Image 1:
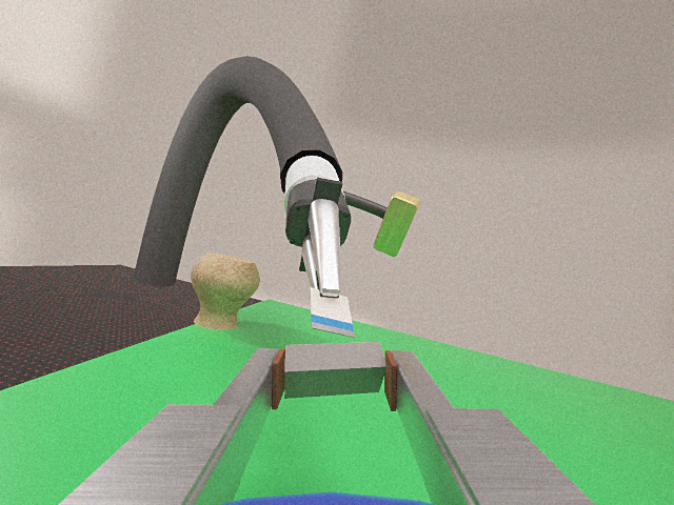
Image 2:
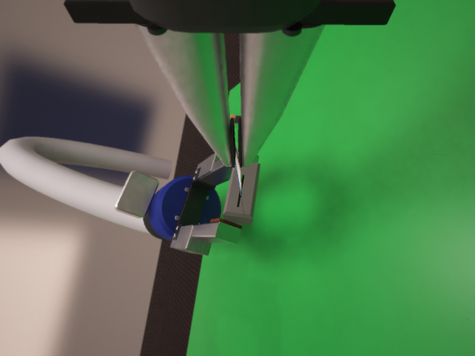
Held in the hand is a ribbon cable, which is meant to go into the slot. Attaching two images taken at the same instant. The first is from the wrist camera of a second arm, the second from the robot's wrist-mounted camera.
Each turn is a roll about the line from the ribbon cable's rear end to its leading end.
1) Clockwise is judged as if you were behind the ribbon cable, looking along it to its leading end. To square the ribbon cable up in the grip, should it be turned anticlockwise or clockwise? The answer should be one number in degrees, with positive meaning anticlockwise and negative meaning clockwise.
-10.9

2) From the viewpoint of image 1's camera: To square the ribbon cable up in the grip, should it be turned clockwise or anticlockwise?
anticlockwise
